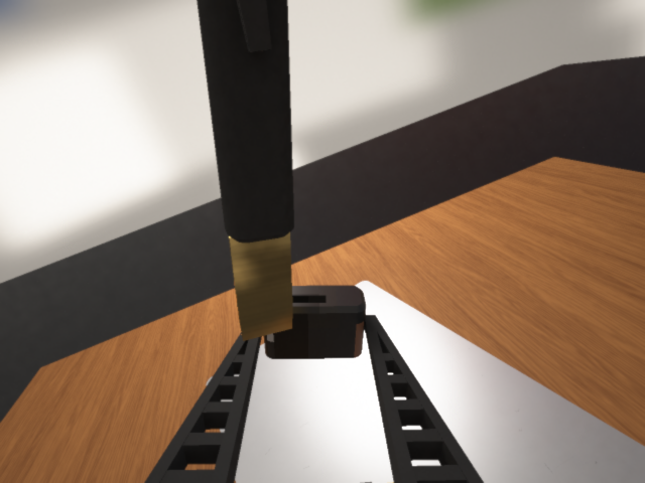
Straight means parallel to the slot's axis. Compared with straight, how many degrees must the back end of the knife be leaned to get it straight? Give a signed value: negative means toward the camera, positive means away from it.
-2°
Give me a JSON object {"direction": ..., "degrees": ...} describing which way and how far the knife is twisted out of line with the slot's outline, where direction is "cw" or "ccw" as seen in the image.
{"direction": "ccw", "degrees": 21}
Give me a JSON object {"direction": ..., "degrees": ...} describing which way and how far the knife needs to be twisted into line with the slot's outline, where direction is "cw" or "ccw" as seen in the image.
{"direction": "cw", "degrees": 21}
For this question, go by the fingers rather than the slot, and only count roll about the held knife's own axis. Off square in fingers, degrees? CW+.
-9°
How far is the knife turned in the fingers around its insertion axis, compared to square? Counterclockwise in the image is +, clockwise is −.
9°
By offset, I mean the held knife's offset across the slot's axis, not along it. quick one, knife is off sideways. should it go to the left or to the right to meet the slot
to the right
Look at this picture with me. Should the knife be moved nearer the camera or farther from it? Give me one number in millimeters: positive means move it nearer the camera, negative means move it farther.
-20 mm
